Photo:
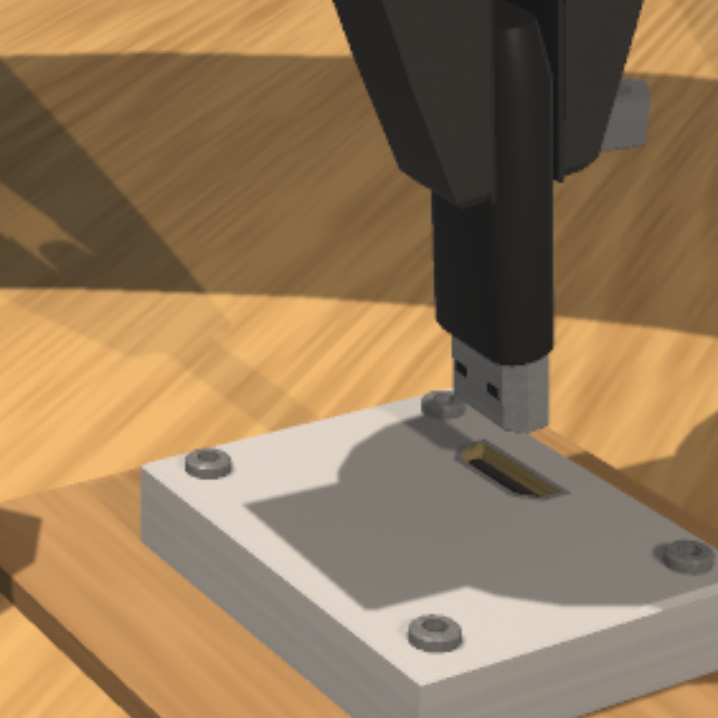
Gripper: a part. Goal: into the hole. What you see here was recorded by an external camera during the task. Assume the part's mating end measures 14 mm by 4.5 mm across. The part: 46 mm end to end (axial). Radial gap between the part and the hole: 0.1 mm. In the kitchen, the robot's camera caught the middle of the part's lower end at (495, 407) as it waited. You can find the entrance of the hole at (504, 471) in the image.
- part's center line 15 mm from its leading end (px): (492, 286)
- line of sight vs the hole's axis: 64 degrees
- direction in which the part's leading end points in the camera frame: [0.10, 0.84, 0.53]
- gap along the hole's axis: 8.1 mm
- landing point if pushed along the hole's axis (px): (489, 473)
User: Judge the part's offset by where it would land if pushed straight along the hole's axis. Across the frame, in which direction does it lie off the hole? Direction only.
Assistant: left
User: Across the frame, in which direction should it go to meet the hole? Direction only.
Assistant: right
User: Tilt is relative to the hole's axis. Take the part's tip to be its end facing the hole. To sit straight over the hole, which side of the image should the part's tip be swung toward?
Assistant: Left
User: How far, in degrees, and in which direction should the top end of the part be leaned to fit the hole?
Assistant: 5° to the right
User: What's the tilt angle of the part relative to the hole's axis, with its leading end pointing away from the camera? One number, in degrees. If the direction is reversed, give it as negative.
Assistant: 5
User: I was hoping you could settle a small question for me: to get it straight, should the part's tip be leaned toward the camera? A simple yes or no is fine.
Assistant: Yes
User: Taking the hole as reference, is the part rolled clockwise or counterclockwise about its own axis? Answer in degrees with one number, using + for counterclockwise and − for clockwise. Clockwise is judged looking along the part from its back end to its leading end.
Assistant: -3
